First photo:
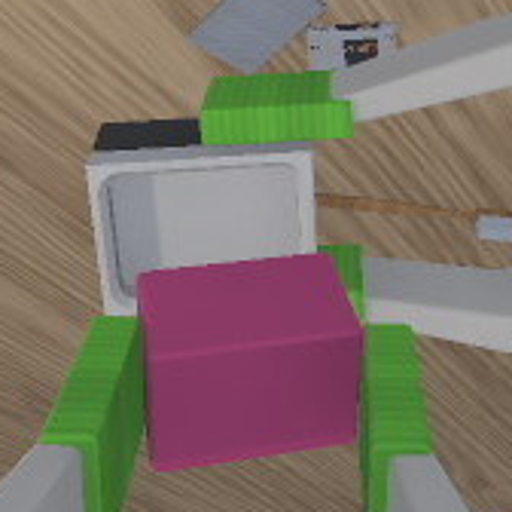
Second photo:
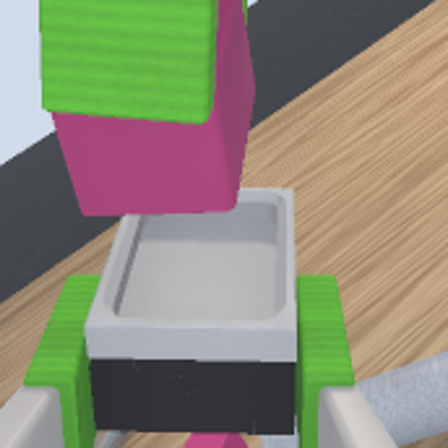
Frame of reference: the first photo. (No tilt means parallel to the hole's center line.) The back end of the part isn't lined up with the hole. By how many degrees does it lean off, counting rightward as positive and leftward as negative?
+10°

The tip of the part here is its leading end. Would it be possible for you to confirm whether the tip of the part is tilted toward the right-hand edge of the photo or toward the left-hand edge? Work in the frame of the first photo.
It is tilted toward the left-hand edge.

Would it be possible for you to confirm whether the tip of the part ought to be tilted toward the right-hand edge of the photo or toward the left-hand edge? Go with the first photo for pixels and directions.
It ought to be tilted toward the right-hand edge.

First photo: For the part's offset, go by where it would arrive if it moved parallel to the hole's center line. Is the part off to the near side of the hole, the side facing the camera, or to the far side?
far

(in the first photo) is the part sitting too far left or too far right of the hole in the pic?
too far right

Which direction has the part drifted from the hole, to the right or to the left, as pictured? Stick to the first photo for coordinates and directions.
It has drifted to the right.

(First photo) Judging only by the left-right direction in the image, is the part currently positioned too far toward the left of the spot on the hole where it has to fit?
No

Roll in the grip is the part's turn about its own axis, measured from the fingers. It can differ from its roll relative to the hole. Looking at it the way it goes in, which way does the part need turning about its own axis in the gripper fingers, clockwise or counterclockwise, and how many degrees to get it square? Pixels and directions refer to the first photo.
2° counterclockwise

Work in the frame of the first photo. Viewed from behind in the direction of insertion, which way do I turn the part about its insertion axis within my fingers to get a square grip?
Anticlockwise

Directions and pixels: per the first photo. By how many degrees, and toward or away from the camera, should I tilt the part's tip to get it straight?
6 degrees, away from the camera.

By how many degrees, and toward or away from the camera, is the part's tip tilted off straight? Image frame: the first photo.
6 degrees, toward the camera.

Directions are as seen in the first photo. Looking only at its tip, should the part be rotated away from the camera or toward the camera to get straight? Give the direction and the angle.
Away from the camera, 6°

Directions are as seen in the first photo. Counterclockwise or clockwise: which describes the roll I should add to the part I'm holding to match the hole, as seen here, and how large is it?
Counterclockwise, 4°.
